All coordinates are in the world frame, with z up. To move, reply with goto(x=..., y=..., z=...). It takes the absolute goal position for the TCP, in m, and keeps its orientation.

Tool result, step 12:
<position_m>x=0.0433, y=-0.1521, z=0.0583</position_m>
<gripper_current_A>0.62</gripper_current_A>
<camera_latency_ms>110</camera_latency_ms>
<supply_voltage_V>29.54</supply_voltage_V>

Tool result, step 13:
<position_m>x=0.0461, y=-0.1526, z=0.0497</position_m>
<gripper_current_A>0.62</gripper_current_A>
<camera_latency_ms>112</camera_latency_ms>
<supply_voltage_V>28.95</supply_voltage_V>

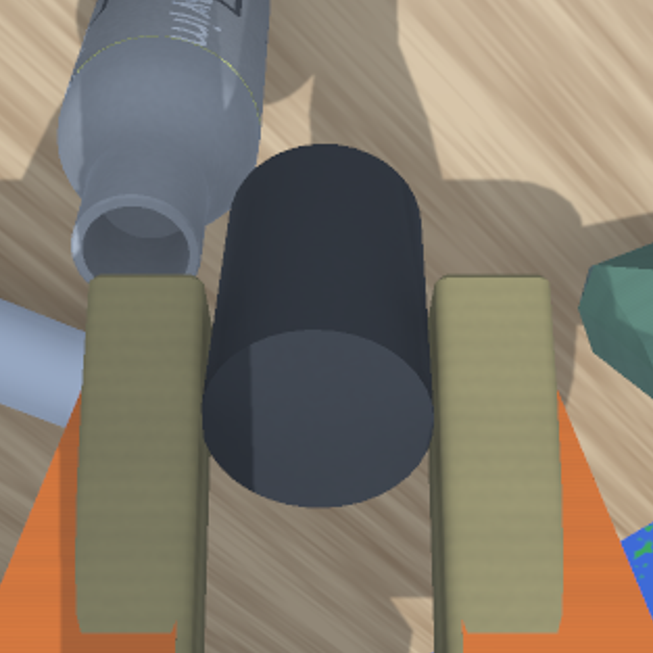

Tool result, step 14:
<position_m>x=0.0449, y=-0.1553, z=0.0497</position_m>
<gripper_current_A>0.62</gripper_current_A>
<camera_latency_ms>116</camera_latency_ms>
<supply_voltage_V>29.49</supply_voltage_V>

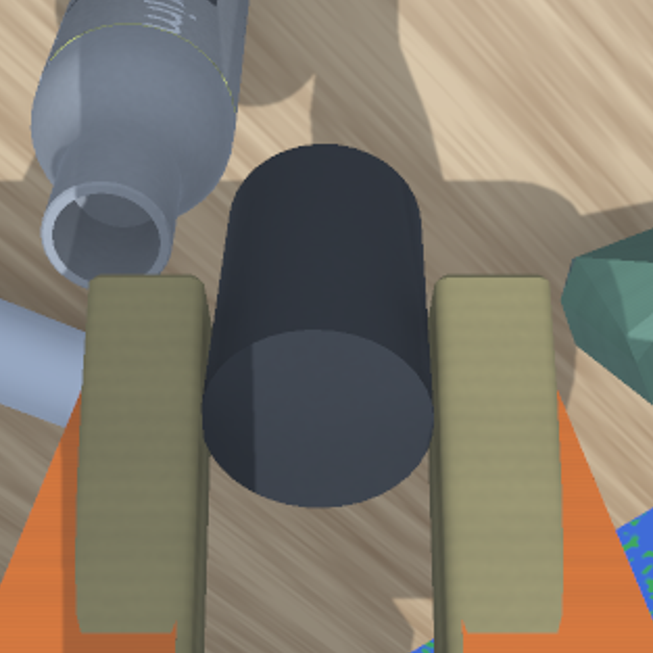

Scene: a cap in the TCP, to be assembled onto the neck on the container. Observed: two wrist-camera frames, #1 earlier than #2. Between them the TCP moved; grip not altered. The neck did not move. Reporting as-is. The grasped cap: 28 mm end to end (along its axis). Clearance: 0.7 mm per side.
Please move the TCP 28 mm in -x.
goto(x=0.0169, y=-0.1553, z=0.0497)
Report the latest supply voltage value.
29.49 V
